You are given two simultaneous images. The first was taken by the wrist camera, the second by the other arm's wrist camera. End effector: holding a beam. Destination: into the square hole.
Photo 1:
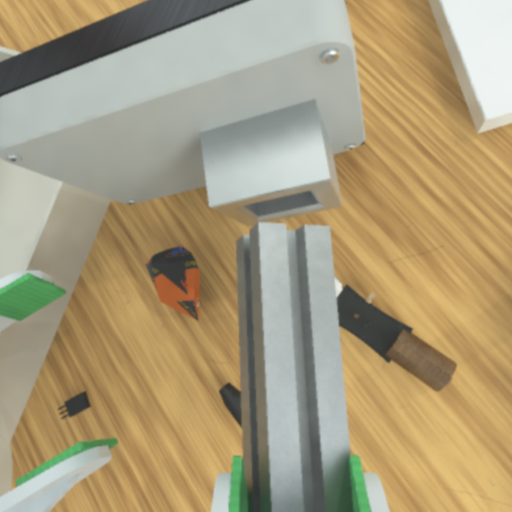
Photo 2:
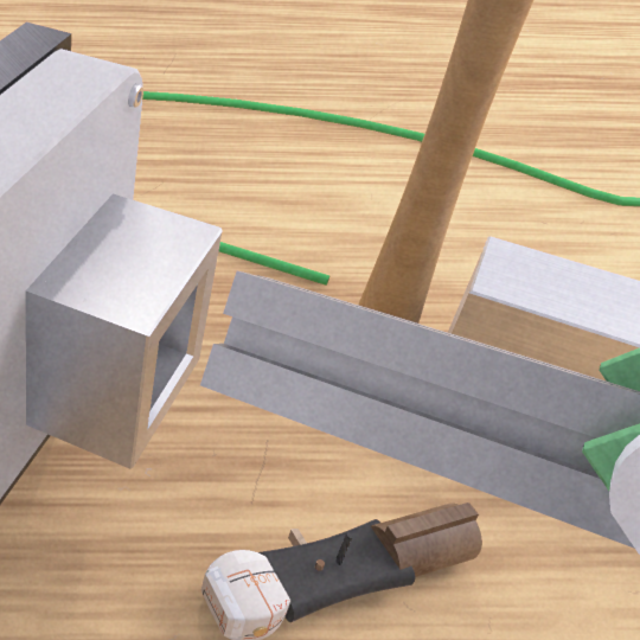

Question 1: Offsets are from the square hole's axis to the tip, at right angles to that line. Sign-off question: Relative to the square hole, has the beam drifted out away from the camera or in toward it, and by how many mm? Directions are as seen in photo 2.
In toward the camera, 6 mm
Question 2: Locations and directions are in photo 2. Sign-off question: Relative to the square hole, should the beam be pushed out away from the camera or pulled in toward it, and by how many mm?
Out away from the camera, 6 mm
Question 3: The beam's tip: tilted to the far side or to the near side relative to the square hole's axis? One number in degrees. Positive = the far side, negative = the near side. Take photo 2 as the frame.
7
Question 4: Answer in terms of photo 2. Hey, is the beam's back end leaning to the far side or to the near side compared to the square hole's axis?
near side
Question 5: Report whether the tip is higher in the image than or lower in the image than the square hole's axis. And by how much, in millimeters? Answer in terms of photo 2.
7 mm higher
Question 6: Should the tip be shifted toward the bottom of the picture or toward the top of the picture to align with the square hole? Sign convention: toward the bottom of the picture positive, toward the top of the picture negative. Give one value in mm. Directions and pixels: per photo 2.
7
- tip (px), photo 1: (280, 233)
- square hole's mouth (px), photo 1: (281, 207)
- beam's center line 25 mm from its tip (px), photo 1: (285, 325)
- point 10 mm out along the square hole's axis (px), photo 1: (286, 239)
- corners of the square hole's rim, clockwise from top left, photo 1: (239, 207), (309, 191), (319, 207), (259, 219)
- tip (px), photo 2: (235, 329)
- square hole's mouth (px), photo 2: (177, 349)
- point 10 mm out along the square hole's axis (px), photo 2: (228, 368)
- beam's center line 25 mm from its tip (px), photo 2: (377, 377)
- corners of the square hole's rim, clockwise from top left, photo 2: (205, 276), (191, 355), (150, 422), (161, 341)
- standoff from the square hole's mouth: 10 mm
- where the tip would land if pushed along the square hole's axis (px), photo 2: (184, 310)
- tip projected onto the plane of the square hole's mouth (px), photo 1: (274, 200)
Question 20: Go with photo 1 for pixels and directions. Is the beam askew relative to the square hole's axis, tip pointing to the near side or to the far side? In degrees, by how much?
4° to the far side
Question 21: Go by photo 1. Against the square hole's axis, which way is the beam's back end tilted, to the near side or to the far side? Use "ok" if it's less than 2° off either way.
near side
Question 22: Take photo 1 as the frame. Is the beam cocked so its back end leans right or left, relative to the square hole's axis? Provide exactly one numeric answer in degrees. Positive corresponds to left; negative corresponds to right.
5
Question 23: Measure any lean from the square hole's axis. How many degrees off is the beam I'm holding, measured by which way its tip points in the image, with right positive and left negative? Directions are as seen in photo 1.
5°
